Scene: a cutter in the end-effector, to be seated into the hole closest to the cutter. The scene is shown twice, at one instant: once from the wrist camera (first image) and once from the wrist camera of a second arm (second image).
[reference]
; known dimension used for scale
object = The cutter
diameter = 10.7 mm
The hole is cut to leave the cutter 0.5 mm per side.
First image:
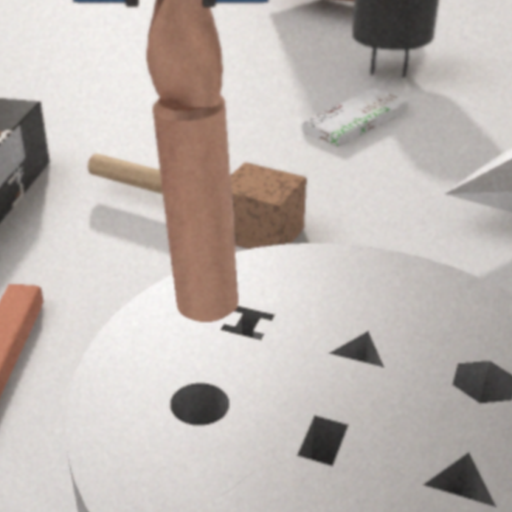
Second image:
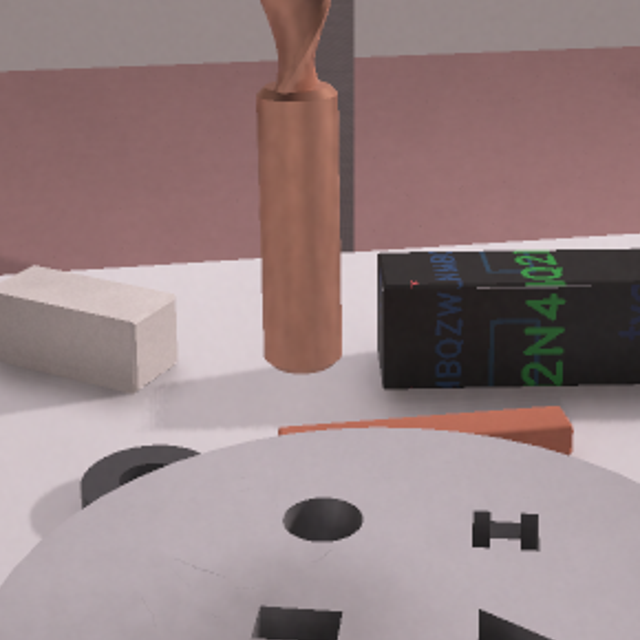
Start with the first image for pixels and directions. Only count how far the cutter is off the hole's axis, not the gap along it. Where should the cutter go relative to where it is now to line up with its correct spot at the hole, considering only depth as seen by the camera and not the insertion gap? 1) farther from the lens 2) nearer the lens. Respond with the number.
1

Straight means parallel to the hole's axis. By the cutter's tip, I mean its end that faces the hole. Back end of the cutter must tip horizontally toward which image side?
Right

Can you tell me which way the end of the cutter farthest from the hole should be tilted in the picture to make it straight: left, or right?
Right

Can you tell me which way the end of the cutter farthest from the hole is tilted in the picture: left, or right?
Left

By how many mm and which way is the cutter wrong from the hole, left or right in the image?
2 mm right

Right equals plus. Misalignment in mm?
2 mm
